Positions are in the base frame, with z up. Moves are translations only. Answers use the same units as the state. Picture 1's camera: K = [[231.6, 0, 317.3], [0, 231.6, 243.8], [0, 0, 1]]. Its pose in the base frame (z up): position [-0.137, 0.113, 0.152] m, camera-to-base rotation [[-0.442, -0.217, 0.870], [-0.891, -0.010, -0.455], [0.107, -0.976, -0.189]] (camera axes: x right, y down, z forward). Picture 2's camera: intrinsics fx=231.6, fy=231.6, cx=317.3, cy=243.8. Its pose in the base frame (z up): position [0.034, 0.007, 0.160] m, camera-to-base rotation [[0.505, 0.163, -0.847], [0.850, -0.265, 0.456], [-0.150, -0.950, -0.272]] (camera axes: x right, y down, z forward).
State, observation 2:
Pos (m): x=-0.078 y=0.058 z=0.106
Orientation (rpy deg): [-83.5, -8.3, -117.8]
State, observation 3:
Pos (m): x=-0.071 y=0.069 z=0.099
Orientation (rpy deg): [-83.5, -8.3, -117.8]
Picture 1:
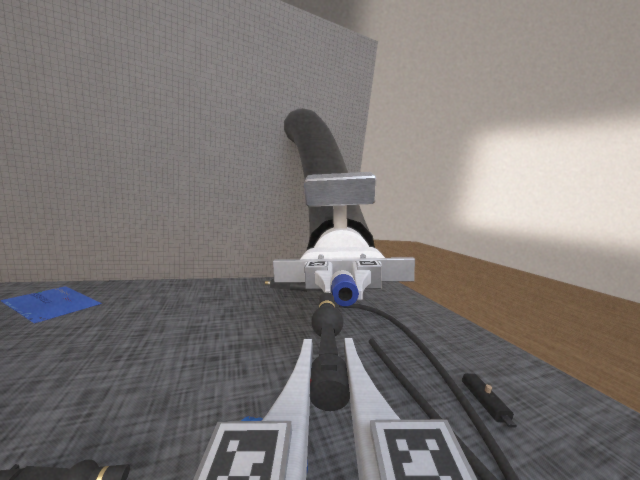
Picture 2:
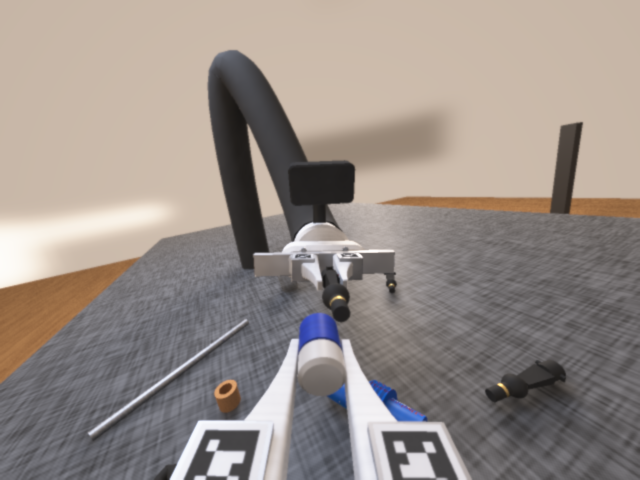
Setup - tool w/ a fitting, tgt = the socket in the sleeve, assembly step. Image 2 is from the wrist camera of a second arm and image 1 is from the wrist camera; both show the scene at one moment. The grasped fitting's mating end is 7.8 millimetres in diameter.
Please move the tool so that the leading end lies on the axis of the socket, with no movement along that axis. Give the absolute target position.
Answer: x=-0.076 y=0.060 z=0.100
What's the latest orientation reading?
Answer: [-83.5, -8.3, -117.8]
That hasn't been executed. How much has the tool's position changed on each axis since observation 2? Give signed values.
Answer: x=0.007 y=0.011 z=-0.007
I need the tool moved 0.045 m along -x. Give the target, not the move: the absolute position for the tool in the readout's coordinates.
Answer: x=-0.116 y=0.069 z=0.099
